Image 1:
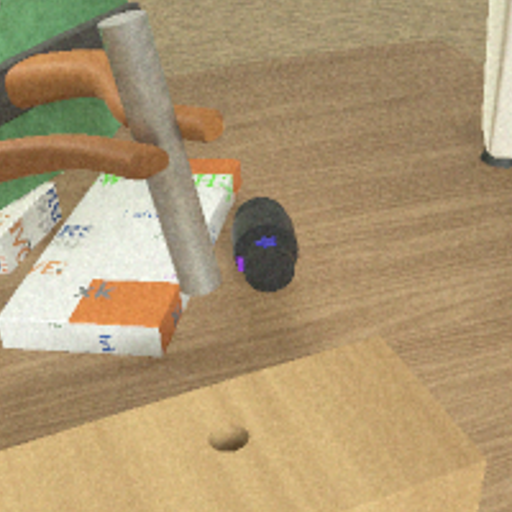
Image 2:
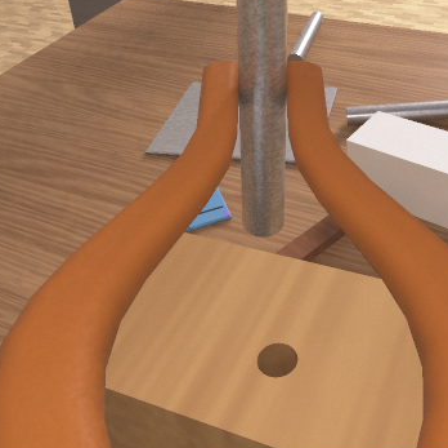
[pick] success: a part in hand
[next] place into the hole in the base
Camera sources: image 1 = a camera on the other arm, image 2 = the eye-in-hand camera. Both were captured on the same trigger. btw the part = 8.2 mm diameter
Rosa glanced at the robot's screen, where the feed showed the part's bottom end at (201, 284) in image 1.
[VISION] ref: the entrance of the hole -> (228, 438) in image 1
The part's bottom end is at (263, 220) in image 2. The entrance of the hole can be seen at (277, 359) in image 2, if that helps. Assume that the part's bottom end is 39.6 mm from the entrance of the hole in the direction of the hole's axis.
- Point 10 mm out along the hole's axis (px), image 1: (224, 403)
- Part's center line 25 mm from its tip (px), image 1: (166, 168)
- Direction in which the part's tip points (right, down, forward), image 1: [0.21, 0.71, 0.67]
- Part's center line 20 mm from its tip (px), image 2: (262, 141)
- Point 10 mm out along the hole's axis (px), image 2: (273, 325)
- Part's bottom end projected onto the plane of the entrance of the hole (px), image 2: (281, 367)
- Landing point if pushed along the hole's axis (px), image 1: (219, 435)
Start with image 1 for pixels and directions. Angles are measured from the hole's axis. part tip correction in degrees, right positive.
-8.6
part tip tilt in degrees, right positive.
8.6
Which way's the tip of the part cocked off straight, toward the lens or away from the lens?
Toward
